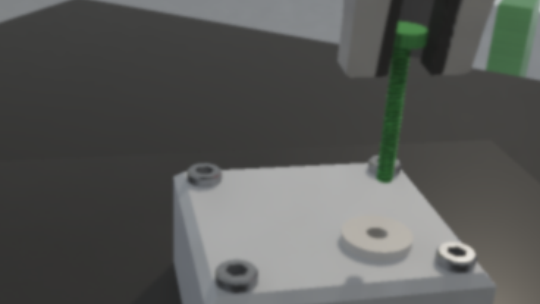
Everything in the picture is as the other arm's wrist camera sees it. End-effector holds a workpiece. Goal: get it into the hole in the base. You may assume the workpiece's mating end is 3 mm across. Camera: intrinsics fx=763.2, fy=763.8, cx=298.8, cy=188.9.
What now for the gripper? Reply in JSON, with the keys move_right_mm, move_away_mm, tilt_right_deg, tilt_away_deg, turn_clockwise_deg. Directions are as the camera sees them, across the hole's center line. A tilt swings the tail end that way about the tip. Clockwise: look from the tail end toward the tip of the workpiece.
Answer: {"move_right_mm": 0.0, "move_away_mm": 0.0, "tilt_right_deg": 0, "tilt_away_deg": 0, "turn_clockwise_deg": 0}
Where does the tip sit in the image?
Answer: (384, 179)
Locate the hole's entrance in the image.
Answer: (377, 233)
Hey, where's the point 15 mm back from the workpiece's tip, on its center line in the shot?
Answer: (395, 96)
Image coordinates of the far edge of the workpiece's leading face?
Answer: (384, 176)
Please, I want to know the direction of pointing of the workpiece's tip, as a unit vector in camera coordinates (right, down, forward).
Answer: [-0.07, 0.88, 0.46]
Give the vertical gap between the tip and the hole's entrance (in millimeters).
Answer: 10.5
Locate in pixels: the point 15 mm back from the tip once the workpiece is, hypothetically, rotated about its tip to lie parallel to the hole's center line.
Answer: (395, 96)
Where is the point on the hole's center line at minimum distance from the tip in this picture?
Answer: (384, 179)
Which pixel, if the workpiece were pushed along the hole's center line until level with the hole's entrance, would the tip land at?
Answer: (376, 233)
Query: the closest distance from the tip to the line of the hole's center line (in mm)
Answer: 0.1
